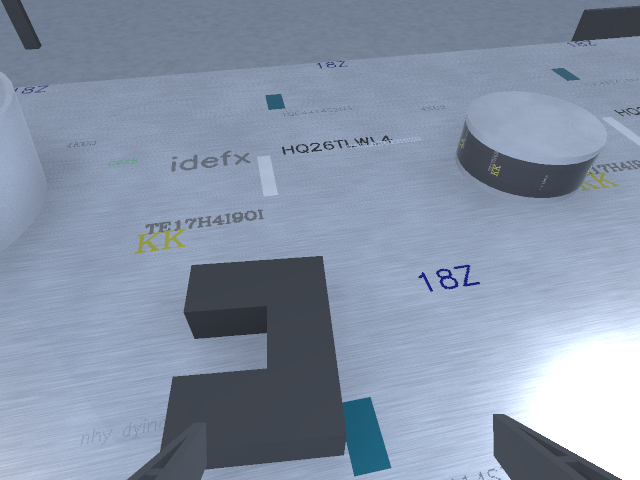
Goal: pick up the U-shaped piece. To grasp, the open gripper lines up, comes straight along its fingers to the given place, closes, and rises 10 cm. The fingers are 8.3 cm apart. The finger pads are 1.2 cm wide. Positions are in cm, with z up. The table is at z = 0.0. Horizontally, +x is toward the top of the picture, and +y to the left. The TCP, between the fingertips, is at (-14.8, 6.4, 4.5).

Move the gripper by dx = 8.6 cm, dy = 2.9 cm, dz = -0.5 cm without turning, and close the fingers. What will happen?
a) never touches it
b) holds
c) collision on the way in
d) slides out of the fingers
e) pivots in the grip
a

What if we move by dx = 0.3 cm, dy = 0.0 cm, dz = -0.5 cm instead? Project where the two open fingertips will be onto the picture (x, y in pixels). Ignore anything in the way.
(212, 437) and (484, 429)

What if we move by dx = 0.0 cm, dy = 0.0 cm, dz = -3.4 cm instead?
(225, 477) and (463, 470)

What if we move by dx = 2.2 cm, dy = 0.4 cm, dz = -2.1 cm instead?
(219, 398) and (447, 392)
